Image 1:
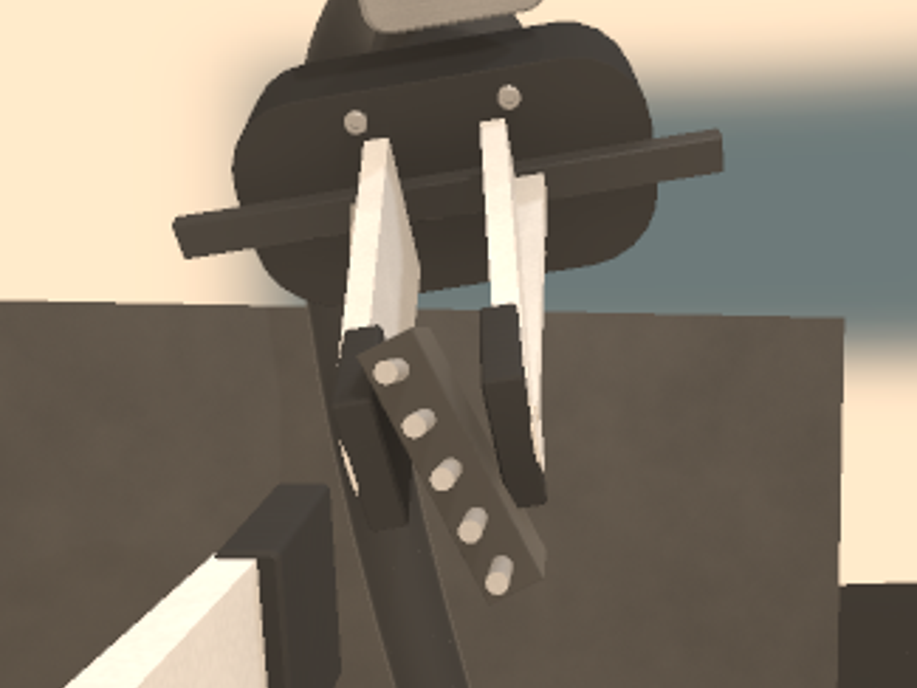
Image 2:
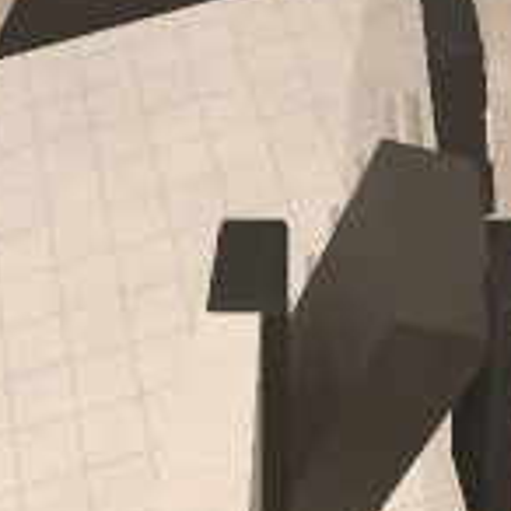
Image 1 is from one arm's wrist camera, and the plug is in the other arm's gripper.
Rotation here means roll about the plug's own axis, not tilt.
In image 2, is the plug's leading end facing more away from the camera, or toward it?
Away

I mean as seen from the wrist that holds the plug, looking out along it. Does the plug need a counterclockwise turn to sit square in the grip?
Yes

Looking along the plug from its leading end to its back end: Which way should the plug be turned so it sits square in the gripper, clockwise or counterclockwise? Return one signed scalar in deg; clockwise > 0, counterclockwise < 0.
18

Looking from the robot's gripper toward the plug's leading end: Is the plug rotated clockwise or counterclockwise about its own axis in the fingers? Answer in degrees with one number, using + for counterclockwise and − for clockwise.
-18
